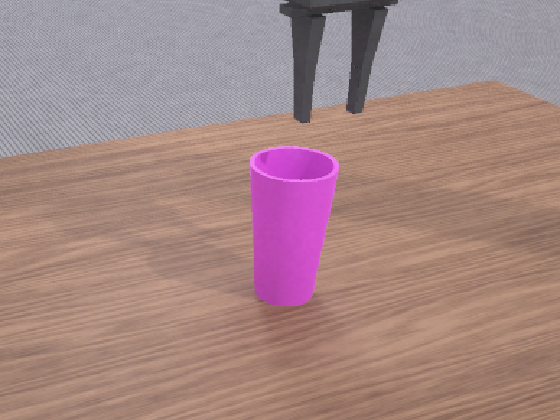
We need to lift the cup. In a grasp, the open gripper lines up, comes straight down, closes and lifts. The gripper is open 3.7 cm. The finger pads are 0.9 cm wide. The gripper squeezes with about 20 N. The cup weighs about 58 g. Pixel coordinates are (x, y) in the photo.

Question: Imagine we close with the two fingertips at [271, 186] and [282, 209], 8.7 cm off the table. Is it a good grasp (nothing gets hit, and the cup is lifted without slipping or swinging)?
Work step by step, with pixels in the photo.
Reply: Way in: clear.
The fingers overlap it by 1.8 cm from their tips.
Width at the pads: 1.1 cm
Once gripped, the pads press on it about 10° from head-on.
Weight: about 58 g
Center of mass: [288, 230], 2.9 cm horizontally from the middle of where it's gripped
The pads can hold that.
Answer: Yes.
